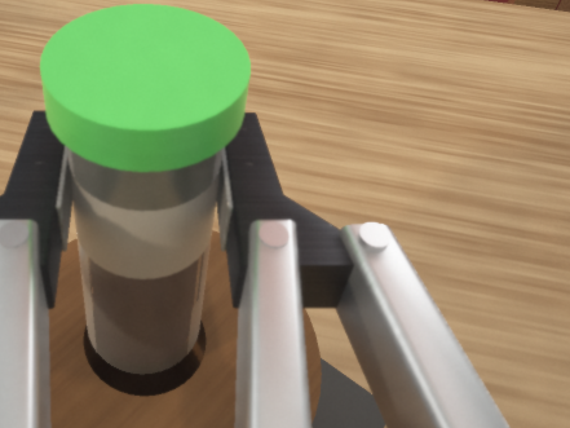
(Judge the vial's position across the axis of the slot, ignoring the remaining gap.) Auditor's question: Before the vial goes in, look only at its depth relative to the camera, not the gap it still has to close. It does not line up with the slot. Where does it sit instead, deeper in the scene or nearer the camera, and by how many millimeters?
Deeper in the scene, 2 mm

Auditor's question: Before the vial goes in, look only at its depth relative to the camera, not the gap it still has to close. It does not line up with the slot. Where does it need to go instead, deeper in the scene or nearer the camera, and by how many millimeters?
Nearer the camera, 2 mm

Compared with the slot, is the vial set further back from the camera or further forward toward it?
Further back

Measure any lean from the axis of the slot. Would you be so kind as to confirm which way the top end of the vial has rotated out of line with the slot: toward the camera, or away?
Toward

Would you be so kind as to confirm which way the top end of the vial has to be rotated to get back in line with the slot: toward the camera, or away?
Away
